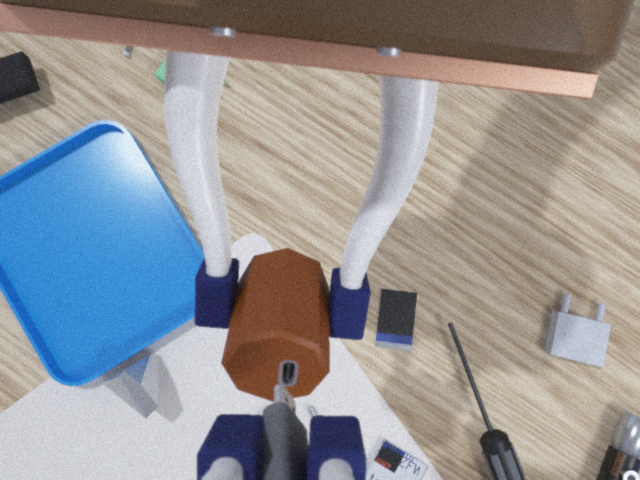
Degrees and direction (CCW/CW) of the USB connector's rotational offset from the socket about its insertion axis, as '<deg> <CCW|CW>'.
30.6 CCW

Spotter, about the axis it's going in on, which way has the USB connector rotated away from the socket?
Counterclockwise

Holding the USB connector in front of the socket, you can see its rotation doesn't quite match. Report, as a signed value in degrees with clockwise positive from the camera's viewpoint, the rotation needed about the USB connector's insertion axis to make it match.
+30.6 degrees

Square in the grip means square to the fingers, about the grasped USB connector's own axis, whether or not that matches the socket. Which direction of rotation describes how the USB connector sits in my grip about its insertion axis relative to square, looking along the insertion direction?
Counterclockwise

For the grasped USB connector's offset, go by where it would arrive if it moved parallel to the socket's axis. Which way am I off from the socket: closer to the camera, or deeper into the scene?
Closer to the camera.

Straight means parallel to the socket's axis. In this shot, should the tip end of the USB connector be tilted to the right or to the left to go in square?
It should be tilted to the right.

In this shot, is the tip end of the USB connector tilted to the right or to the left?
It's tilted to the left.

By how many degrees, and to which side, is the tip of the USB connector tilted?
5.0° to the left

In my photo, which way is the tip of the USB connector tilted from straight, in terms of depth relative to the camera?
Away from the camera
